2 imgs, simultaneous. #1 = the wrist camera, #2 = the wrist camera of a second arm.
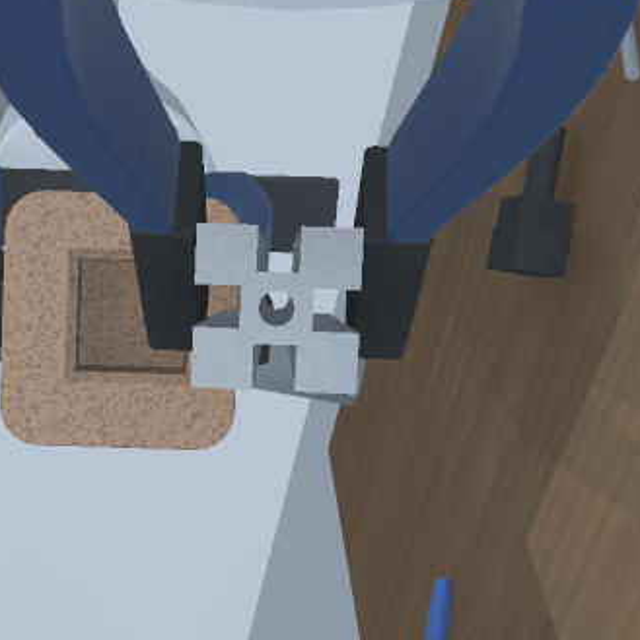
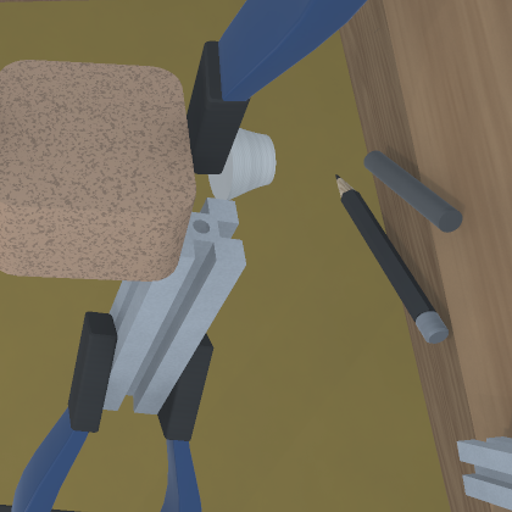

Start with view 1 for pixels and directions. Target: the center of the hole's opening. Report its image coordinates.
[133, 317]
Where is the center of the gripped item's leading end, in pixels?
[276, 297]
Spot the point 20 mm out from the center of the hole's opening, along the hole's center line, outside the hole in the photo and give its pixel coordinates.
[134, 321]
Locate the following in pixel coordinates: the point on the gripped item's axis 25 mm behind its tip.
[276, 300]
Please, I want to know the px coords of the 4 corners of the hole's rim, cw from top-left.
[78, 258], [192, 262], [188, 375], [74, 371]
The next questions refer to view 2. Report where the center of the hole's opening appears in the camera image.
[93, 203]
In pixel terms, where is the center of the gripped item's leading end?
[201, 226]
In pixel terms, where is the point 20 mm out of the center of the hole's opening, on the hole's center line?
[87, 253]
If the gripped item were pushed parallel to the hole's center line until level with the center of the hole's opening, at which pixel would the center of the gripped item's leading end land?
[202, 222]
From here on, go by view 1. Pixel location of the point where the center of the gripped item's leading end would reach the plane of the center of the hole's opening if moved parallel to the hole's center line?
[275, 297]
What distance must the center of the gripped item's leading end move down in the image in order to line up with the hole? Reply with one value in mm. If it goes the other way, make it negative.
3.6
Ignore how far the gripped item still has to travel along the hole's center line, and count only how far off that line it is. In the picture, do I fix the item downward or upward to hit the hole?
Fix it downward in the picture.
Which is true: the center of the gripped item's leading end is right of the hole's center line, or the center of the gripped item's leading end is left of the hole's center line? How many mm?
Right, 26.7 mm
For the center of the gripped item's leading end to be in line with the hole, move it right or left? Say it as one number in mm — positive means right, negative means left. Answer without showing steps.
-26.7
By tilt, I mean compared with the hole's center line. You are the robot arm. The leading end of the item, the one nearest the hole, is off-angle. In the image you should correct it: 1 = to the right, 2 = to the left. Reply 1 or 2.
2
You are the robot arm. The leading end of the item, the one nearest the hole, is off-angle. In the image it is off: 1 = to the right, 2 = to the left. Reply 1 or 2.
1
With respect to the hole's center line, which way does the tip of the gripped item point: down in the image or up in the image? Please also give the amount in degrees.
0 deg
